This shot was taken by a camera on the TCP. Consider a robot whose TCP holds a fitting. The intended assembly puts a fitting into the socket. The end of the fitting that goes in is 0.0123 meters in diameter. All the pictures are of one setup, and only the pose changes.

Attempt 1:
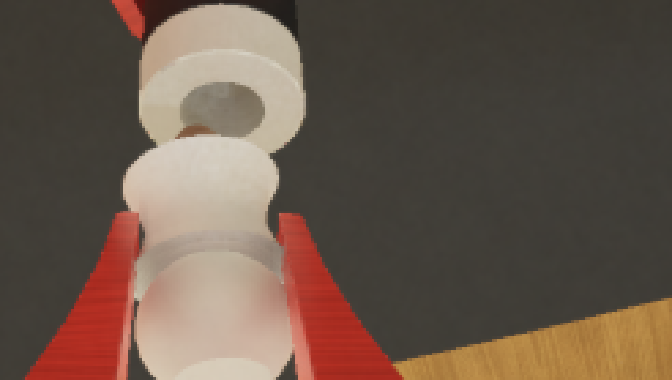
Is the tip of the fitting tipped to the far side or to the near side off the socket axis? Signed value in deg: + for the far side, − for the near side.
-3

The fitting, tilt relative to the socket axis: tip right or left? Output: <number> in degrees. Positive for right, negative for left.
-5

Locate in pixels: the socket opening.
(222, 112)

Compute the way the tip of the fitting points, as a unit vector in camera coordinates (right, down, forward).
[-0.08, -0.80, 0.59]

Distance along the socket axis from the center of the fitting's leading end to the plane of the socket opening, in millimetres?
5.2 mm

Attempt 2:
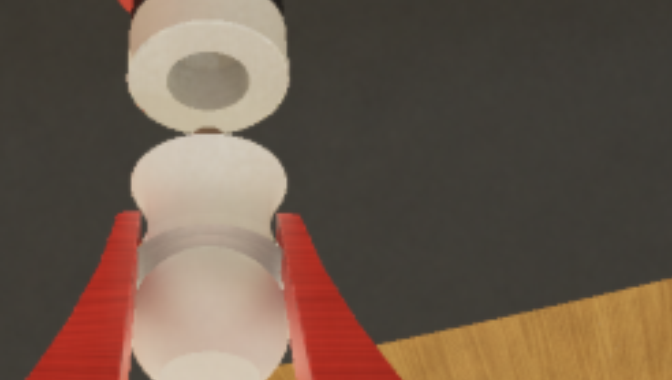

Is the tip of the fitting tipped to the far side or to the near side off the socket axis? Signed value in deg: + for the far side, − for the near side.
0

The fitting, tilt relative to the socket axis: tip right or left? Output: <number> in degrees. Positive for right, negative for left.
0

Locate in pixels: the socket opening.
(208, 81)

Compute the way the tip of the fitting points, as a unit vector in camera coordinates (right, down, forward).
[0.01, -0.78, 0.63]

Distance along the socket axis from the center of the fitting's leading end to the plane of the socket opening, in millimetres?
11.9 mm

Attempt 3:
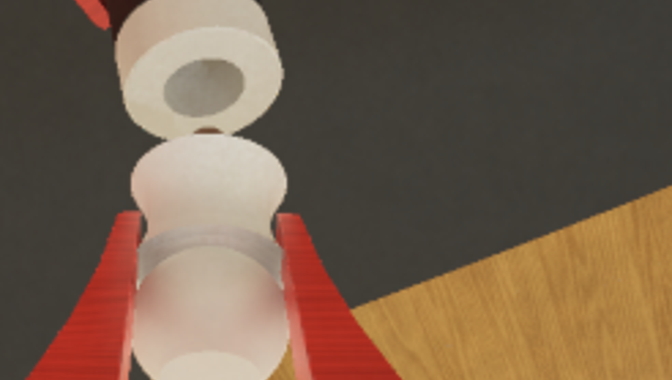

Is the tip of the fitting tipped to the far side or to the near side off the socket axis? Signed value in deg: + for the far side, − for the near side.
2

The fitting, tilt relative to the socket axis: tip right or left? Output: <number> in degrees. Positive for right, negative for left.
10

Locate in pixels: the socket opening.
(204, 88)

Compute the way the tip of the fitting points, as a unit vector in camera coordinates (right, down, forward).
[0.01, -0.78, 0.63]

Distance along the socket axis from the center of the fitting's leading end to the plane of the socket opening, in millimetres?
11.2 mm

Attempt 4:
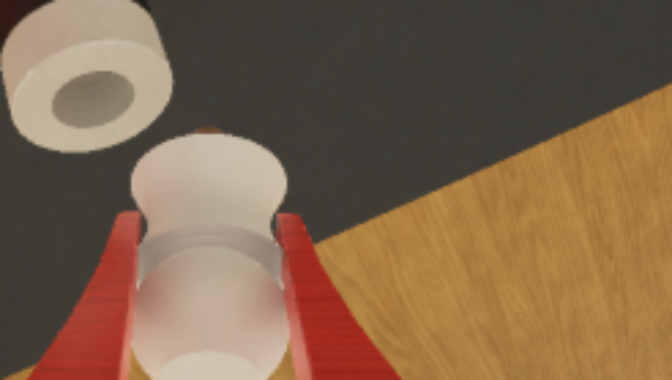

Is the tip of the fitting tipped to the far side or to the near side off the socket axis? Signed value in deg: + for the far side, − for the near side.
7

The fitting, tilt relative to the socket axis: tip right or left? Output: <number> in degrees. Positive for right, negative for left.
14

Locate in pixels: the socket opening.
(93, 100)

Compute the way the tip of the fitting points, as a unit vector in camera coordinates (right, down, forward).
[0.01, -0.78, 0.63]

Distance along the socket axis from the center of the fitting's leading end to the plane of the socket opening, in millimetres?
11.0 mm

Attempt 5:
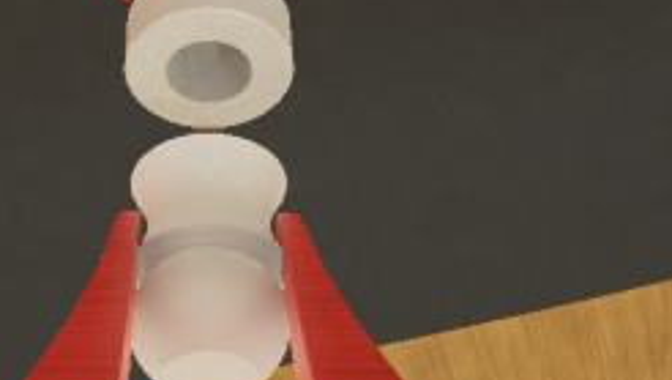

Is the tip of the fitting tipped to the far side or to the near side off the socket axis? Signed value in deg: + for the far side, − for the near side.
0

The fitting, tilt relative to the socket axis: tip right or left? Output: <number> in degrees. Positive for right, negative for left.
0

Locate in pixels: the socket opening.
(209, 72)

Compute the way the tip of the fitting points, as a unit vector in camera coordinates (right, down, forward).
[0.01, -0.78, 0.63]

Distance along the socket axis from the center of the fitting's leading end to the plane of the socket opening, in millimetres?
7.7 mm

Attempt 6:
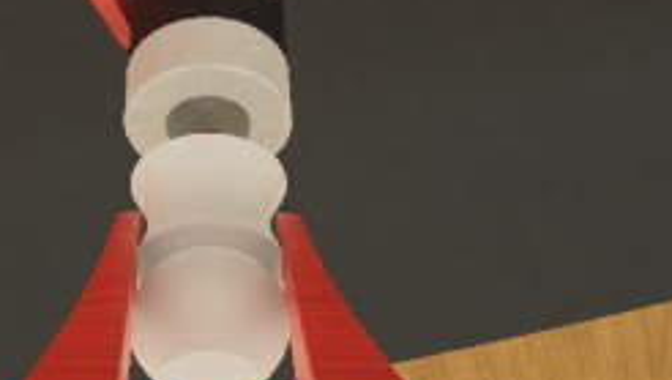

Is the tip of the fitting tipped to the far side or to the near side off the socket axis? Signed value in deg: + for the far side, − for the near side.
0

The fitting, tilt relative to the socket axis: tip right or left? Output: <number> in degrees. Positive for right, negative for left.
0

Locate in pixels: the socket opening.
(208, 125)

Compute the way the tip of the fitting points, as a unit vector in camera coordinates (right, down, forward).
[0.01, -0.77, 0.63]

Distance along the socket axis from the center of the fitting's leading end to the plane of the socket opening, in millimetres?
2.6 mm

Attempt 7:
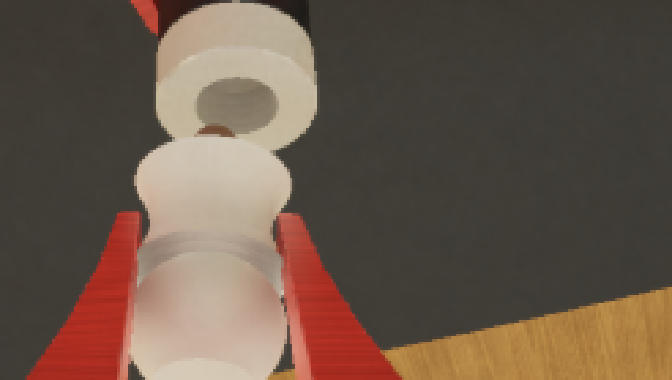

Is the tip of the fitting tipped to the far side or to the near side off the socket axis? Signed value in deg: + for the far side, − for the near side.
-2

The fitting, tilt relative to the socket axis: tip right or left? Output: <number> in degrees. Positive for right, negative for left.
3

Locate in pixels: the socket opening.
(236, 106)

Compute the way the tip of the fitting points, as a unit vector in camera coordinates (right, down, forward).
[0.05, -0.80, 0.59]

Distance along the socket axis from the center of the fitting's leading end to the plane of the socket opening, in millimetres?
8.8 mm

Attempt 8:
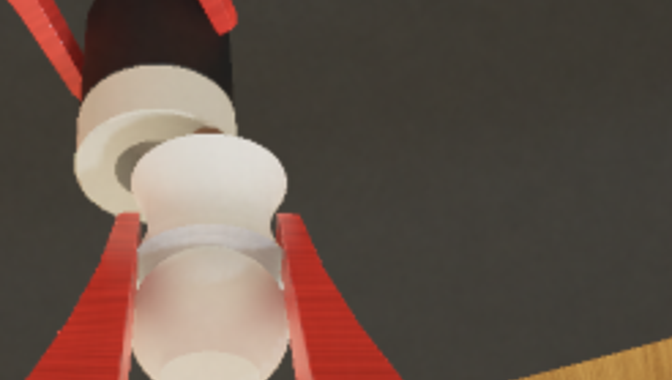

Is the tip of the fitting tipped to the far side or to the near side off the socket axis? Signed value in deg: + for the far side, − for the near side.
-4

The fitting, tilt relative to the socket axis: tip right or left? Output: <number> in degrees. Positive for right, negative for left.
1

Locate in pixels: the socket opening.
(156, 170)

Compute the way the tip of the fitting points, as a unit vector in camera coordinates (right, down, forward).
[0.01, -0.78, 0.63]

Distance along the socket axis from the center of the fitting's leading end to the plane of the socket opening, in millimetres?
1.0 mm
